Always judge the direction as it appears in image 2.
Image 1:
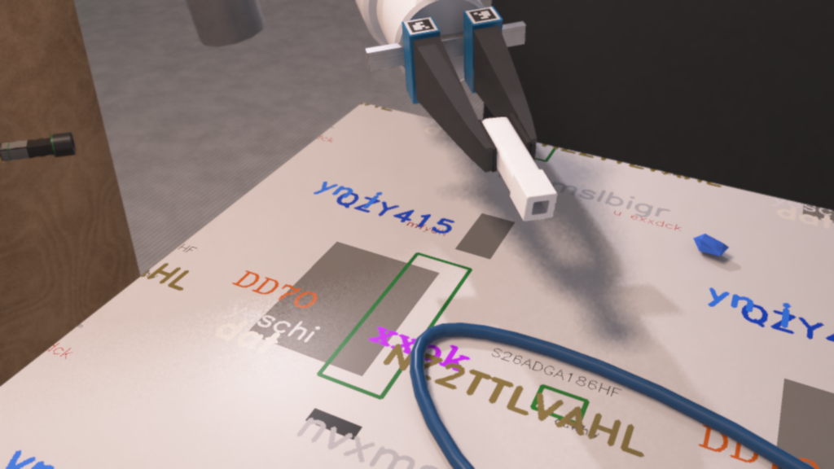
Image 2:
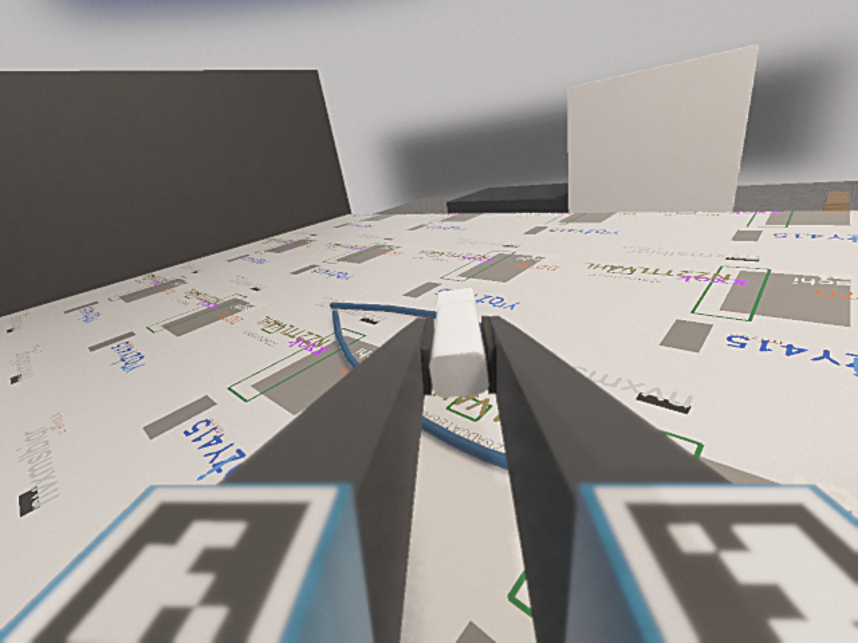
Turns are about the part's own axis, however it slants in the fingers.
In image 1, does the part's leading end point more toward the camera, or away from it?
toward
